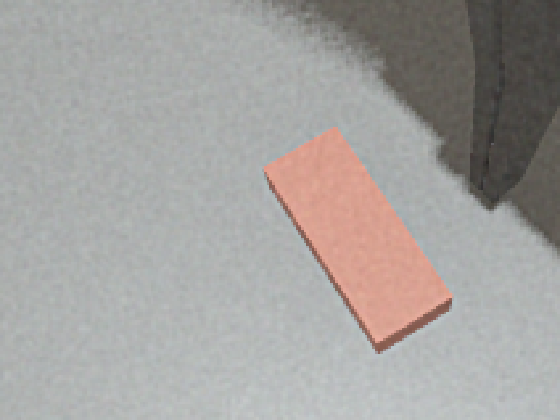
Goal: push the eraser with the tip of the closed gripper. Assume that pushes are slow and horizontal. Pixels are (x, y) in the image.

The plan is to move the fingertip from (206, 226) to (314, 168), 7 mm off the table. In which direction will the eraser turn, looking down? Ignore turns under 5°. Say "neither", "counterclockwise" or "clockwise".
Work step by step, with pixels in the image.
In the image, it goes mostly right.
The center of mass is at (356, 239).
The push's line passes above the center of mass.
Pushing right, above the center of mass, turns it clockwise.
Answer: clockwise
